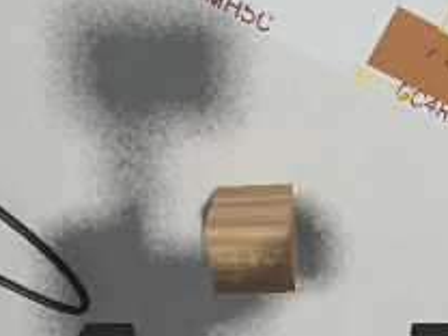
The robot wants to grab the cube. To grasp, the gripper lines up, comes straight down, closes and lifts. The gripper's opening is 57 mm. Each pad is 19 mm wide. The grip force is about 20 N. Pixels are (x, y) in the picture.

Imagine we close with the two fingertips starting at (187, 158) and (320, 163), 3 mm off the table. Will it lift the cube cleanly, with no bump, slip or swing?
No
